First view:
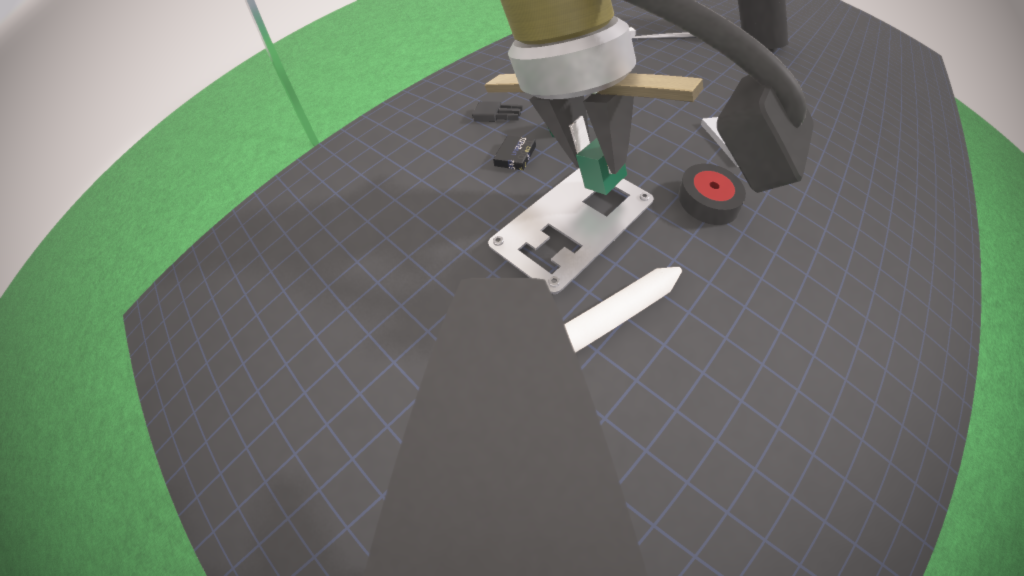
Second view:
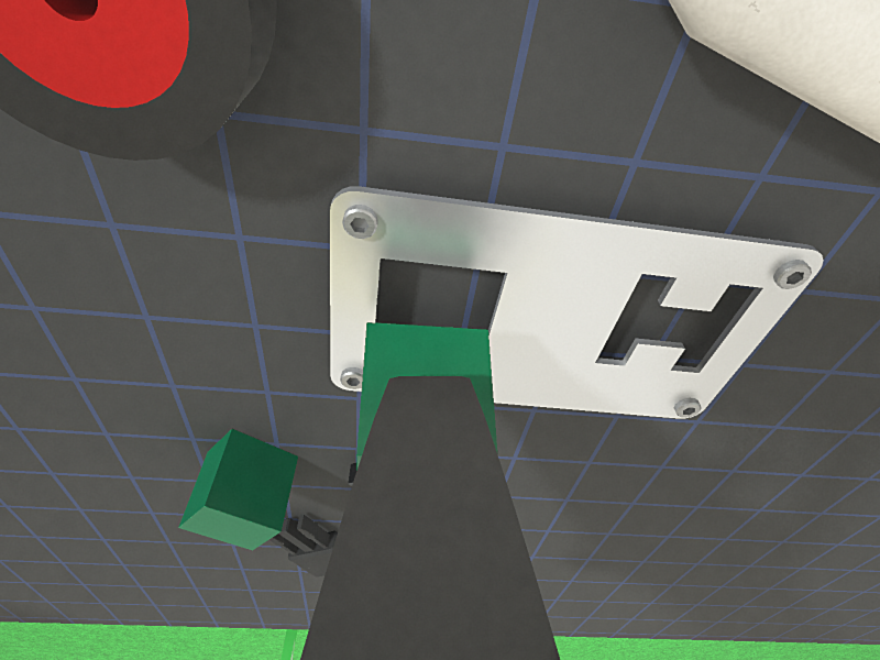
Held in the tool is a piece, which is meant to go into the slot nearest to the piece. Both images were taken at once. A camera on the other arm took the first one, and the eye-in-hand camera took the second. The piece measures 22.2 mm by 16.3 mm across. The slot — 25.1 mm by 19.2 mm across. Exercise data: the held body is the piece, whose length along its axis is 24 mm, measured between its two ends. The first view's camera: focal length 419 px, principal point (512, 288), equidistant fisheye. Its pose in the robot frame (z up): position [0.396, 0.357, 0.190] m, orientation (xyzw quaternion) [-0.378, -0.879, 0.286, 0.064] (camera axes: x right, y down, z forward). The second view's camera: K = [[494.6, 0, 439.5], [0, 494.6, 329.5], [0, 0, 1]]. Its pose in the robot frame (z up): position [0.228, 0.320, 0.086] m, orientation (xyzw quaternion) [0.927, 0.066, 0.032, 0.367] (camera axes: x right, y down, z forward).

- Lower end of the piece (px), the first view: (606, 181)
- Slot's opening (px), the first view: (606, 198)
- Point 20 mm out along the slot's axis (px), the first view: (608, 173)
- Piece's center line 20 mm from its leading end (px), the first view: (599, 153)
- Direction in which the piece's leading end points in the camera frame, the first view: [0.31, 0.65, 0.69]
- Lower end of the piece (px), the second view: (423, 347)
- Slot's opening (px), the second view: (437, 303)
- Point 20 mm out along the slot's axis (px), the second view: (438, 375)
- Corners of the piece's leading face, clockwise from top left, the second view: (366, 321), (488, 329), (471, 369), (365, 363)
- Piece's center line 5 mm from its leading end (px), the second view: (423, 370)
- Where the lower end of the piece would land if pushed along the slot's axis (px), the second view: (424, 312)
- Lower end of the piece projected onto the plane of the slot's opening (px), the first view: (605, 194)
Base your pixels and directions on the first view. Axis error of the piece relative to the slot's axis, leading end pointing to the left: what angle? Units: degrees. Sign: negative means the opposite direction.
-14
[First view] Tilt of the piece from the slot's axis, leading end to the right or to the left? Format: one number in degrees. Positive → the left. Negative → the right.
-14
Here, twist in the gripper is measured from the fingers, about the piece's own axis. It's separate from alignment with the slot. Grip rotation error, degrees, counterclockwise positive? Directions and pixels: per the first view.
-7°
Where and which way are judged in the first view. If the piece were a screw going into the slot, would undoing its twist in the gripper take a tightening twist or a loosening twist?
It would take a loosening twist of 7 degrees.
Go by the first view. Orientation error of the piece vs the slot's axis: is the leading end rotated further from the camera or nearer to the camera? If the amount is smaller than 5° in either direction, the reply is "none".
Nearer
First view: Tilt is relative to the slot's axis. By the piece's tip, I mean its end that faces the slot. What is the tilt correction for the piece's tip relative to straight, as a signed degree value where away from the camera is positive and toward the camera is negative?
+7°
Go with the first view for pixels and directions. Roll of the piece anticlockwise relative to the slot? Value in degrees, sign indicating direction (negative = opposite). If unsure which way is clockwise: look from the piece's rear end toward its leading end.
1
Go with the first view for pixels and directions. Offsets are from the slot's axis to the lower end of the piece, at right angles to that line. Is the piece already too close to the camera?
No
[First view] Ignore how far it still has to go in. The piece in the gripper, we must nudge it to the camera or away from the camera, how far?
To the camera, 3.6 mm.
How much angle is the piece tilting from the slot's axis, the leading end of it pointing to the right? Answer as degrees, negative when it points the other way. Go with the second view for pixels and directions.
0
